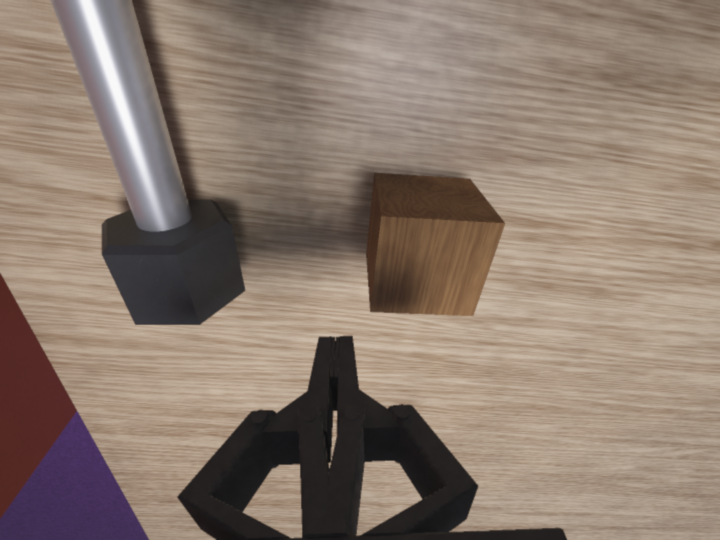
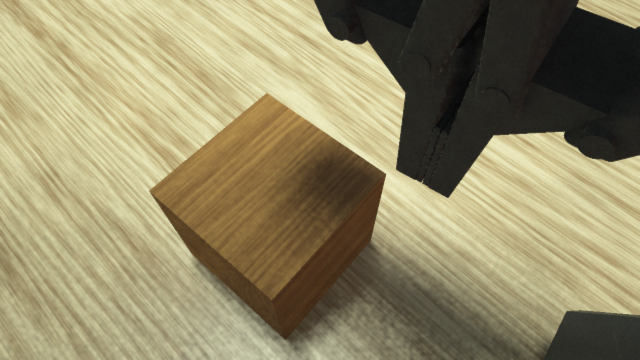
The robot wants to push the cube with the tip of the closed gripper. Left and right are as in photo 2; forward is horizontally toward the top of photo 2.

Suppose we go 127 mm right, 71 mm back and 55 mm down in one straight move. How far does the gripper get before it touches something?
About 88 mm
